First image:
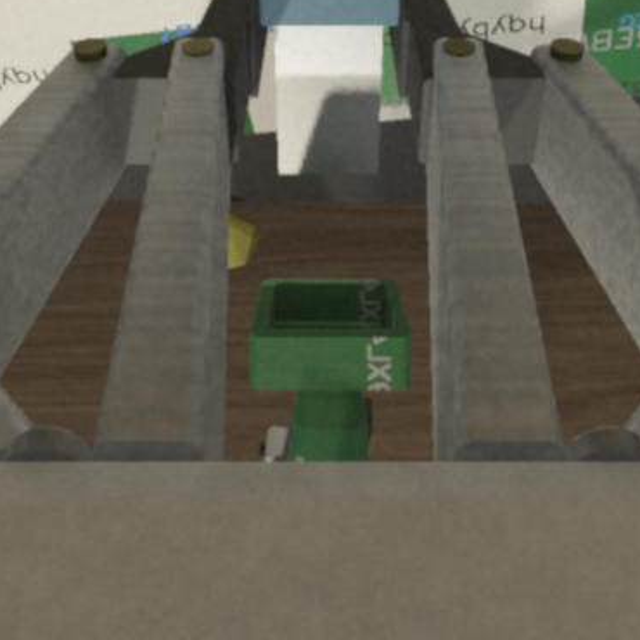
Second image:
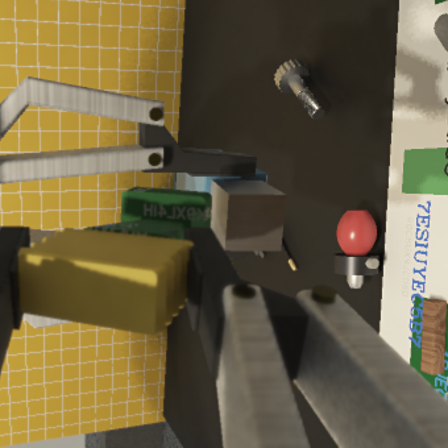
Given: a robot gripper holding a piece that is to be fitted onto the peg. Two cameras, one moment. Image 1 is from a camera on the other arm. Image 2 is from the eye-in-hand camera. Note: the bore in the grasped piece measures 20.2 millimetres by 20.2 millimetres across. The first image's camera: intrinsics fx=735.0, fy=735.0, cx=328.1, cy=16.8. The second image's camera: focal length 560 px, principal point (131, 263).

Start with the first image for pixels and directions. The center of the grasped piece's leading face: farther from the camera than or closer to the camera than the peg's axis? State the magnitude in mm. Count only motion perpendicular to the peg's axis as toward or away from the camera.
29 mm closer

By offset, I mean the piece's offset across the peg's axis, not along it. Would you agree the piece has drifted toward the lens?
Yes

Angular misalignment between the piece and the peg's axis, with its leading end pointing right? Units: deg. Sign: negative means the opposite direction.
0

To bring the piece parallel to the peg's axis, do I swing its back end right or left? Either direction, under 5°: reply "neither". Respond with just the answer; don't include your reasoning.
neither

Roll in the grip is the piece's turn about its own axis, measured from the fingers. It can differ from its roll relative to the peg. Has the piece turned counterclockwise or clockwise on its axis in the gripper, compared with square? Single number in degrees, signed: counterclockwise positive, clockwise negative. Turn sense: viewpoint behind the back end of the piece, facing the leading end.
0

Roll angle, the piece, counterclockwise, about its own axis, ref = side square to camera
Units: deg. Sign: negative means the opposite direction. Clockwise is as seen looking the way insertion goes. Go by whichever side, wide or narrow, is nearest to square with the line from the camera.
0

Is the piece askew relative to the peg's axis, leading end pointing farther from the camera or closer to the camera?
Farther

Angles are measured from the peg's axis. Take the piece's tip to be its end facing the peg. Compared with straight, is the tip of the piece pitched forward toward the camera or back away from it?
The tip is pitched back away from the camera.

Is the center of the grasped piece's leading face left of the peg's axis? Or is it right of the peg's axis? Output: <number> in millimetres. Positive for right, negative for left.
0
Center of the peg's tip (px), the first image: (328, 146)
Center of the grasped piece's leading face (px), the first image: (330, 304)
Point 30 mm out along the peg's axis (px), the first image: (328, 265)
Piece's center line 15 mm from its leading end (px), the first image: (329, 392)
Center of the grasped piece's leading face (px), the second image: (169, 230)
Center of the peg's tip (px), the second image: (255, 223)
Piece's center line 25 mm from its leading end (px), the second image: (141, 251)
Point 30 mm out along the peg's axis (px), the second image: (282, 247)
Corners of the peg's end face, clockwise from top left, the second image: (228, 194), (286, 194), (280, 251), (224, 250)
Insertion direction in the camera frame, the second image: [-0.04, -0.29, 0.96]
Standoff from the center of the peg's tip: 13 mm
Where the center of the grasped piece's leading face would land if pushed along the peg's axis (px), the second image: (165, 221)
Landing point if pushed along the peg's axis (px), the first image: (330, 244)
